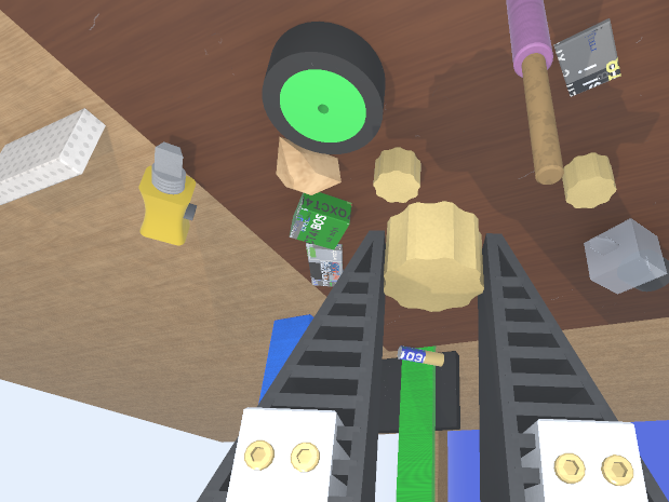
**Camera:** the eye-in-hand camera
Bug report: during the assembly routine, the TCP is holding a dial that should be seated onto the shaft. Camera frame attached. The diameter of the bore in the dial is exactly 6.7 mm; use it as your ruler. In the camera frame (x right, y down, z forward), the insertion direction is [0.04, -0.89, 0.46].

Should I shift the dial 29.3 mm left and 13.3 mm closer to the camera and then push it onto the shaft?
No. That move goes the wrong way. Move the dial 29.3 mm right and 13.3 mm closer to the camera. Then slide it straight on.
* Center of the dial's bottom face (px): (433, 232)
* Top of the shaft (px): (549, 177)
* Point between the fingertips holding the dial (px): (433, 249)
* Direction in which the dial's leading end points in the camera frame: [0.04, -0.87, 0.49]
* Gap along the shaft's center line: 2.9 mm
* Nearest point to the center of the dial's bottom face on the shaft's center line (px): (551, 186)
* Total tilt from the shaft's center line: 2°
